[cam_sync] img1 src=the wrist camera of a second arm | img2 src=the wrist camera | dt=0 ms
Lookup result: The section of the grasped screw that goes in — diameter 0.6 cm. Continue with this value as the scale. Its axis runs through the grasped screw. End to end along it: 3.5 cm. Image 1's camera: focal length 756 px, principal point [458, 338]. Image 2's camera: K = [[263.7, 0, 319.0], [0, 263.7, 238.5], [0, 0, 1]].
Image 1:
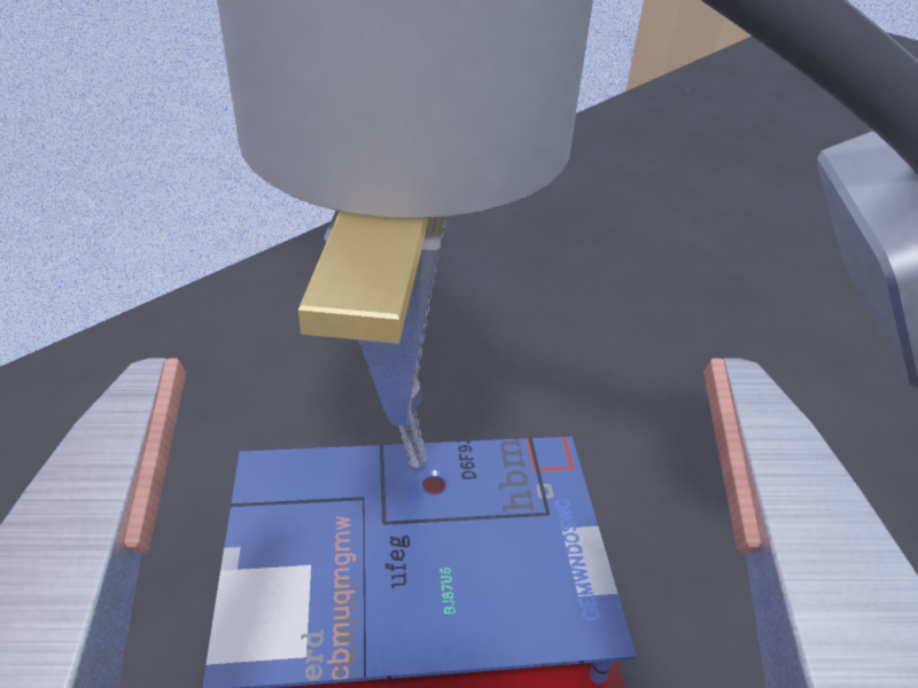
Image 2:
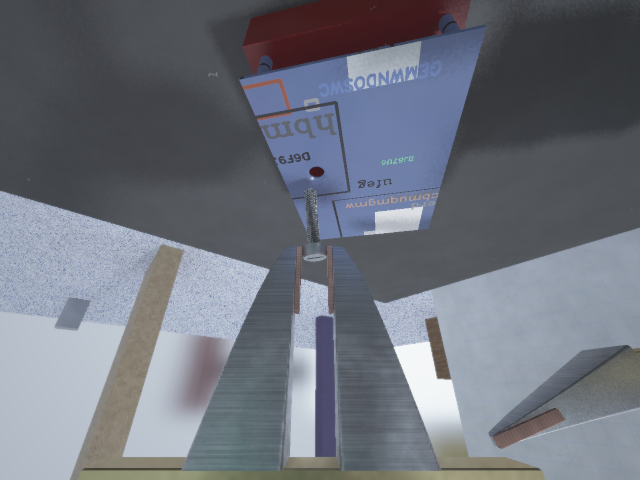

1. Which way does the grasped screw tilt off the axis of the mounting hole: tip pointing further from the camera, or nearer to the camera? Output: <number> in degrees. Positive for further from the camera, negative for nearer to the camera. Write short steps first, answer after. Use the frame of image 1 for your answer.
If it were straight, the grasped screw would be seen about 41° from end-on
It's seen about 38° from end-on
Its tail end leans 41 - 38 = 3° nearer to the camera, so its tip points further from the camera
Answer: 3

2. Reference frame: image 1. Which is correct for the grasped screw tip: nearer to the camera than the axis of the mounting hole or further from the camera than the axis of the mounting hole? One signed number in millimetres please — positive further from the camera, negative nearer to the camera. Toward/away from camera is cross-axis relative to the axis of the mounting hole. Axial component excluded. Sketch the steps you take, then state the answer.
Image 1: tip at [417, 460], mounting hole at [434, 483]
Image 2: tip at [310, 191], mounting hole at [316, 173]
Let g be the gap along the axis, d the offset away from image 1's camera, and s the offset to the right in image 1
s ≈ -5.6 mm
In image 1 it looks 6.9 mm out along the axis: 0.63 g + 0.77 d + 0.01 s = 6.9
In image 2 it looks -3.2 mm across the axis (right is positive): -0.99 d - 0.12 s = -3.2
Solving: g = 6.3 mm, d = 3.9 mm
Answer: 3.9

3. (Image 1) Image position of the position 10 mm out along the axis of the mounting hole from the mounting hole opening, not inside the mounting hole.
[435, 462]

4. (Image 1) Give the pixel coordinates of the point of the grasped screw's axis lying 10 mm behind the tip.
[412, 440]

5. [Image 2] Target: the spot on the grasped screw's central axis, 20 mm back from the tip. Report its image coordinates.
[312, 227]

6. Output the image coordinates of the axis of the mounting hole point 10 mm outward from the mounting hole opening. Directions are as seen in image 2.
[316, 188]

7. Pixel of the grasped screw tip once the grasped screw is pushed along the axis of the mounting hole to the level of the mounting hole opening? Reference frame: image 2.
[310, 181]

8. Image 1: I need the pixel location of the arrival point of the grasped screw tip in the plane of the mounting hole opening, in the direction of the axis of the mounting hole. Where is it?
[417, 473]

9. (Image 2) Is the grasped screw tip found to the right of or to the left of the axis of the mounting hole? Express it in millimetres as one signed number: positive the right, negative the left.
-3.1

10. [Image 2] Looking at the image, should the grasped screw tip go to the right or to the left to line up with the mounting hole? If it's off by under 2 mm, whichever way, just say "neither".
Right
